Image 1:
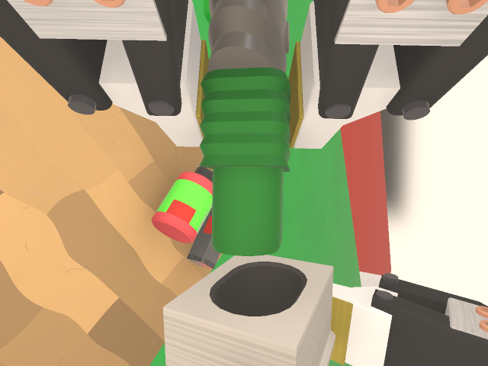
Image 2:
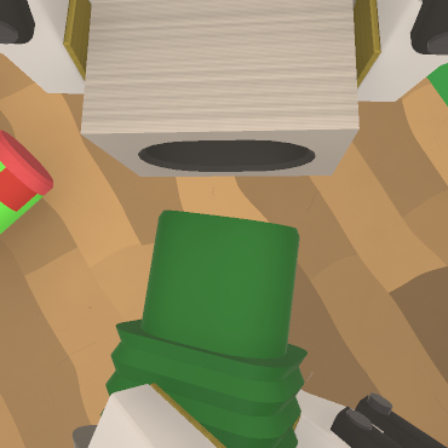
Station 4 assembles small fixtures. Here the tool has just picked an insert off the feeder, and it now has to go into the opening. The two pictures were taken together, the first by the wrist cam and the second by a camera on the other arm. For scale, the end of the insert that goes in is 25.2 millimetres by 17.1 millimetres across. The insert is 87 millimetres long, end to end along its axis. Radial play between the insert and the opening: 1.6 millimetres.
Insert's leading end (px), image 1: (248, 245)
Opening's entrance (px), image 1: (260, 283)
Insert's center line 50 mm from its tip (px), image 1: (251, 54)
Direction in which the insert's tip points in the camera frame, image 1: [-0.01, 1.00, 0.01]
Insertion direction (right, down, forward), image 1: [0.00, 0.99, 0.15]
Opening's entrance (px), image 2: (226, 158)
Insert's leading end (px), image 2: (228, 219)
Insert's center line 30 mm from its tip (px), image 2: (203, 401)
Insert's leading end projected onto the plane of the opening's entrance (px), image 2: (229, 162)
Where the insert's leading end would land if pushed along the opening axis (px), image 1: (248, 281)
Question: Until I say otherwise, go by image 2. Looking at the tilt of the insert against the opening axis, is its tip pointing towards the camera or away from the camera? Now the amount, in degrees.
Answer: Towards, 3°
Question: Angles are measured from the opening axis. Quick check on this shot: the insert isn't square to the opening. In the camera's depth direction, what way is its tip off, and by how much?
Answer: Toward the camera, 3°
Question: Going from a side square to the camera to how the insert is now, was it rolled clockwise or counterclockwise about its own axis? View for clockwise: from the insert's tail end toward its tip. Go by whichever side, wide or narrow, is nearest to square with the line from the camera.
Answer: Counterclockwise
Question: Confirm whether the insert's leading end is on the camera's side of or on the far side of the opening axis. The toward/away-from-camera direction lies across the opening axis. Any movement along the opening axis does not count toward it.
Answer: Far side
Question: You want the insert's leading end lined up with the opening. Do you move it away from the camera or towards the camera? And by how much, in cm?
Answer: Towards, 0.3 cm
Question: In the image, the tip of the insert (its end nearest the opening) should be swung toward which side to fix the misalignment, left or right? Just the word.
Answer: left
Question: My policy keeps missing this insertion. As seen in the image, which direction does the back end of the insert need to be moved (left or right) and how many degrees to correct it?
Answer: Right, 7 degrees
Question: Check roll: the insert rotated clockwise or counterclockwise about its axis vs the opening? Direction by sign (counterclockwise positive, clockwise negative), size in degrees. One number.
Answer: 17
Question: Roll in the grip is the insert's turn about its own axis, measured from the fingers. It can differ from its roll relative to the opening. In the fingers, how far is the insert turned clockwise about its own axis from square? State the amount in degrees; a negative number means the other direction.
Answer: 9
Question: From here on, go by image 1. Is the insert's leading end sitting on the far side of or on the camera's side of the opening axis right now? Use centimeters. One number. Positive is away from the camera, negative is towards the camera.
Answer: 0.1
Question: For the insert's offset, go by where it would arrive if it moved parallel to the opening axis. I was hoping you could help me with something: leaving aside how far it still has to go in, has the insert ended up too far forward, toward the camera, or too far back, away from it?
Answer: back
